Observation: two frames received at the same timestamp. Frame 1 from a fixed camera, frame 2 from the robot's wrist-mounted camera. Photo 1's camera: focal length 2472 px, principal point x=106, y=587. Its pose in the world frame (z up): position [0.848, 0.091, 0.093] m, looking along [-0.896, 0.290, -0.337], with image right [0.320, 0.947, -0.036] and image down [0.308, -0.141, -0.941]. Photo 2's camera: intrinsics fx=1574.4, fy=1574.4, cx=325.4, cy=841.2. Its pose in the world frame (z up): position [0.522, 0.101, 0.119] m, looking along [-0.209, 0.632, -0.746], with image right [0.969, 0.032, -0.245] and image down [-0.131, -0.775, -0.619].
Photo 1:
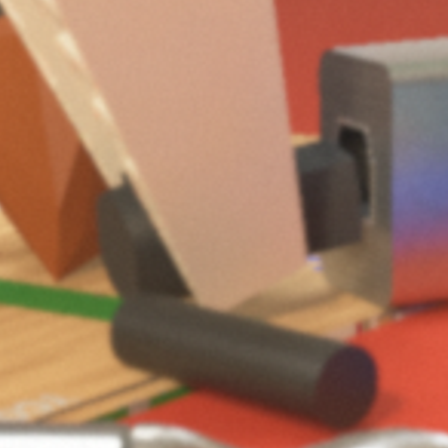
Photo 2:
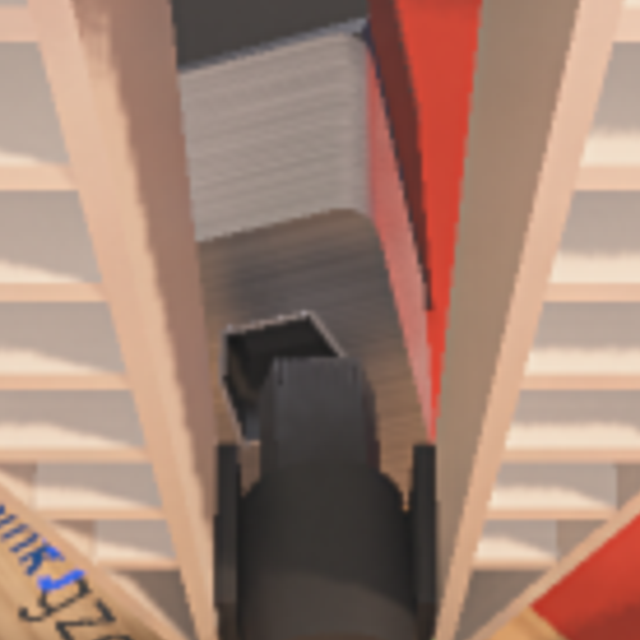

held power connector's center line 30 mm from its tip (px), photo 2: x=327, y=616
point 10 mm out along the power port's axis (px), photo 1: x=295, y=176
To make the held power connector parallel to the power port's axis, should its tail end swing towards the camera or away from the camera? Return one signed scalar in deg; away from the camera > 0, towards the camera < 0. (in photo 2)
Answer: -9
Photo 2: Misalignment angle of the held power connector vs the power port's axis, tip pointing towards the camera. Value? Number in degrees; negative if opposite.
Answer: 9
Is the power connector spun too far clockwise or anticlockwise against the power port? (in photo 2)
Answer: clockwise
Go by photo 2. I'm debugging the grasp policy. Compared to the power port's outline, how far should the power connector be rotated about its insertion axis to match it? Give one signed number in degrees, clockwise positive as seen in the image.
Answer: -14°
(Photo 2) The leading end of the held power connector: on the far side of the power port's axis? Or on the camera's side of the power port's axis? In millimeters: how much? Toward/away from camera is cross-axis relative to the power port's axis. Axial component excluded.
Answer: far side, 1 mm
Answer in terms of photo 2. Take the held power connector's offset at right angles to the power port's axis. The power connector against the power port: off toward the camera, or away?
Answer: away
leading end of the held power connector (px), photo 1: x=342, y=186
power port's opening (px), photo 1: x=352, y=170
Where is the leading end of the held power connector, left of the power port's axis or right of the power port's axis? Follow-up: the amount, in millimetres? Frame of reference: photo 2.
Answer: right, 4 mm
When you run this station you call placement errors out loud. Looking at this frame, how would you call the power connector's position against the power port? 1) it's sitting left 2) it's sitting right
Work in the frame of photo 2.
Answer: 2
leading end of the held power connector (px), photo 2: x=316, y=404
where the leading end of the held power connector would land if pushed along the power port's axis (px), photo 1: x=361, y=184
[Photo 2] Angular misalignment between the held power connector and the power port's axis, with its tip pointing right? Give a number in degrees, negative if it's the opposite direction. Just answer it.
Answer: -3
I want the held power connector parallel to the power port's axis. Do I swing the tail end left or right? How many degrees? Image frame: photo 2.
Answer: left, 3°
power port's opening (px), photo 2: x=284, y=379
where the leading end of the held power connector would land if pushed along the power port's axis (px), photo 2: x=316, y=386
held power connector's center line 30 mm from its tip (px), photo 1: x=169, y=235
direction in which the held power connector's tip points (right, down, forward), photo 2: [-0.04, -0.86, 0.52]
